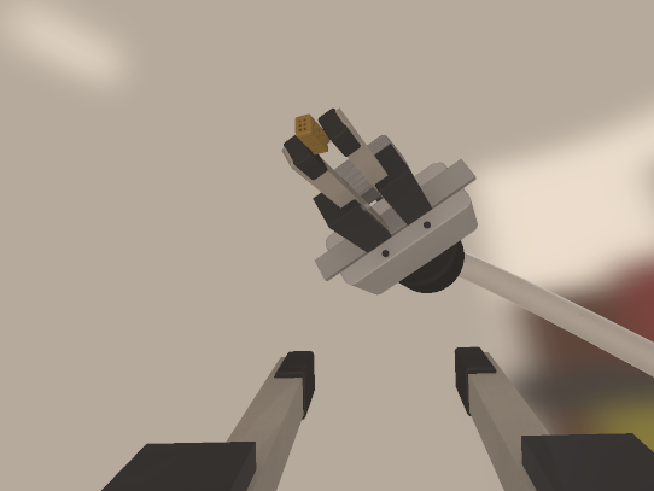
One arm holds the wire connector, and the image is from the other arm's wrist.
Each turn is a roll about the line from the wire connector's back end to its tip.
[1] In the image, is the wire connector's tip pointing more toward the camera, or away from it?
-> Toward
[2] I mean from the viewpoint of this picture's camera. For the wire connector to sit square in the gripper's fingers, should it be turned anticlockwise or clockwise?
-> Anticlockwise
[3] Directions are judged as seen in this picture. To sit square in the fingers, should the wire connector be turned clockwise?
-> No
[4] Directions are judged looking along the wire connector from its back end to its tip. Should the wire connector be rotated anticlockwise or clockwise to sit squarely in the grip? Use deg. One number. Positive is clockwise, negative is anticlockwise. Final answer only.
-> 26
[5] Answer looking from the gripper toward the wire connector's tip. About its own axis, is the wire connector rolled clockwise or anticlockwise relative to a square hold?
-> Anticlockwise
